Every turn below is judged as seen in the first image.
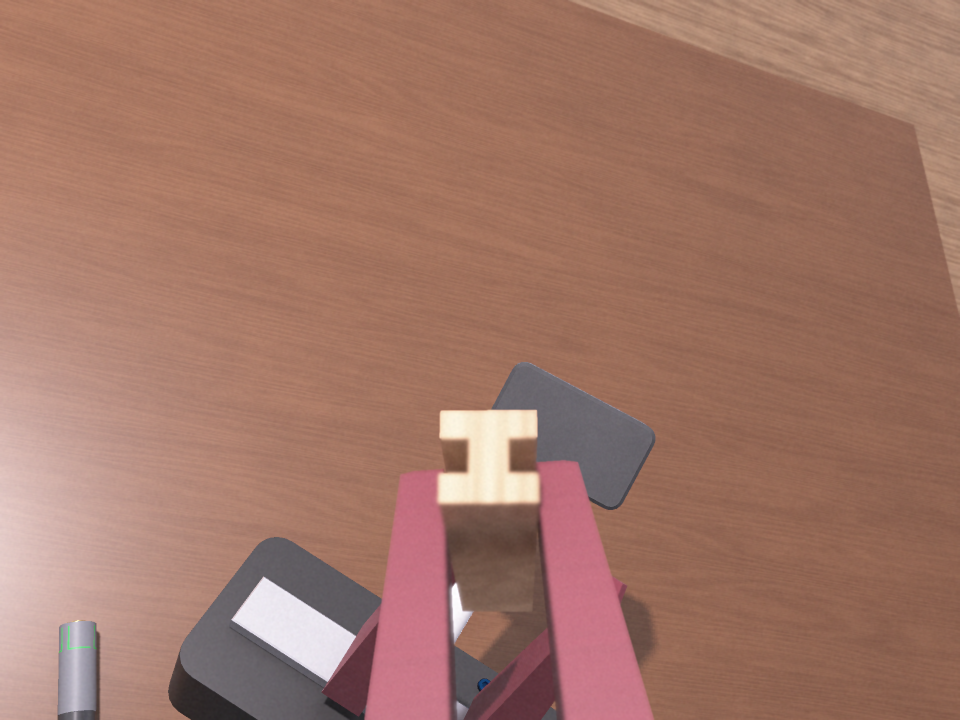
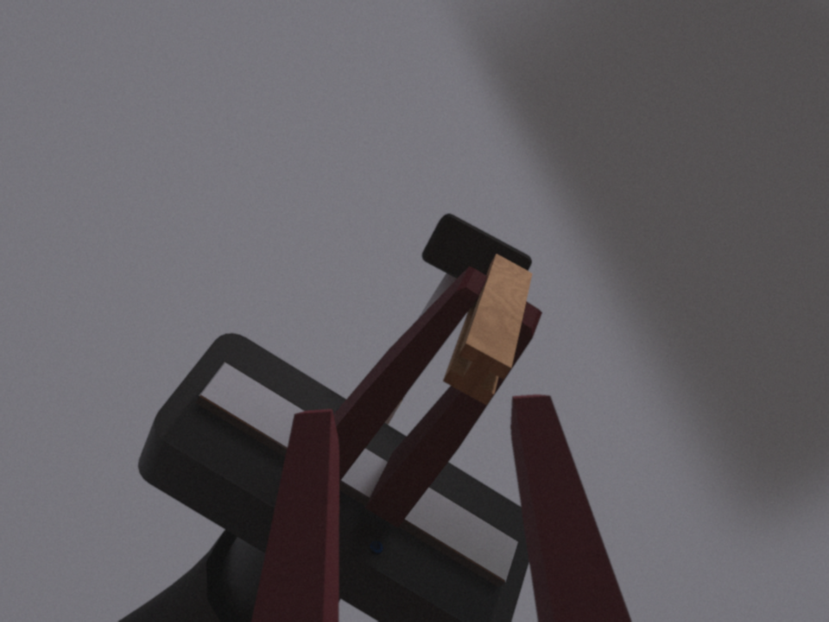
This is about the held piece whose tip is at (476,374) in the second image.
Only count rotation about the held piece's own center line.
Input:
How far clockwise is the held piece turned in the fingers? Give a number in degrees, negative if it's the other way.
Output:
4

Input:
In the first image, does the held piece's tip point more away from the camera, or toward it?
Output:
Away
